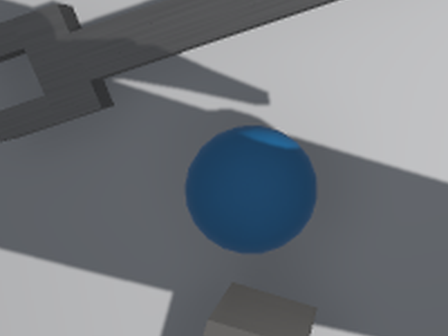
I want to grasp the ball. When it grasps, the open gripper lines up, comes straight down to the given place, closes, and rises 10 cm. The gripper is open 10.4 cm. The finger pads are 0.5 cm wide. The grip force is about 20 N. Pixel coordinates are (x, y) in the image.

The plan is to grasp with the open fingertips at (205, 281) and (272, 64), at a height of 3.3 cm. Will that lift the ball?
Yes
